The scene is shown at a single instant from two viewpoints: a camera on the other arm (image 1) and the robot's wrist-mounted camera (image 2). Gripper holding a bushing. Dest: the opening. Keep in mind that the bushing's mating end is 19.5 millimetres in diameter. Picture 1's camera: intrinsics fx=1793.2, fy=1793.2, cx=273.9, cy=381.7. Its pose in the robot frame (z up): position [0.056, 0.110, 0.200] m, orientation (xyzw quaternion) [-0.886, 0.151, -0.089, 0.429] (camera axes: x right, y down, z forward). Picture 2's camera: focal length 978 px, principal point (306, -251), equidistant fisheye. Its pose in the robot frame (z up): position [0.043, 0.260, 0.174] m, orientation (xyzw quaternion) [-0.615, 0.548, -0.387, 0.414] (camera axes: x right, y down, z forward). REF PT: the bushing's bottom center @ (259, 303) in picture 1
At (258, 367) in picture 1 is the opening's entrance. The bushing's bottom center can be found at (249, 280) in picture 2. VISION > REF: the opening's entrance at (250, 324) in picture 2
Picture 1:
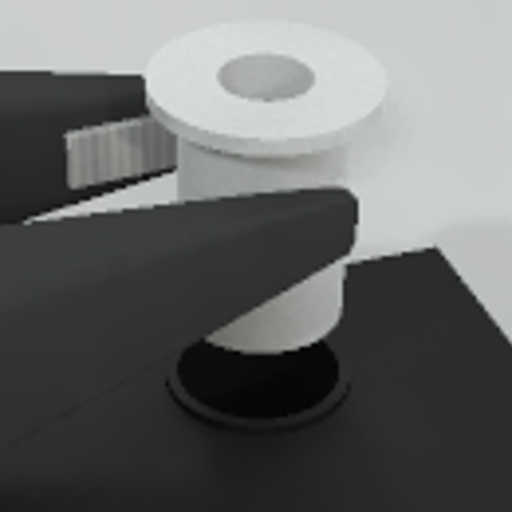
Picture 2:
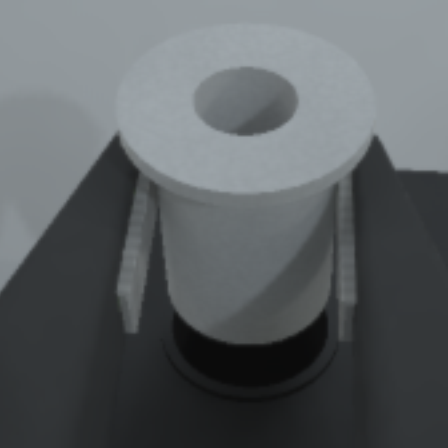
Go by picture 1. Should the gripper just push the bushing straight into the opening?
Yes. It's lined up and straight, so push it straight in.
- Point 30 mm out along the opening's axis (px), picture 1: (264, 155)
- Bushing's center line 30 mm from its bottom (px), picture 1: (266, 78)
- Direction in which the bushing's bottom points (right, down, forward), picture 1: [-0.03, 0.79, 0.62]
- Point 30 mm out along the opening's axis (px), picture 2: (246, 166)
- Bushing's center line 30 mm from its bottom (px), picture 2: (245, 101)
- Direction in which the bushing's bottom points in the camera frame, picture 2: [-0.02, 0.93, 0.36]
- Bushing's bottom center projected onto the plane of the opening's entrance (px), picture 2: (250, 325)
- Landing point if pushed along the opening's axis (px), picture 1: (258, 368)
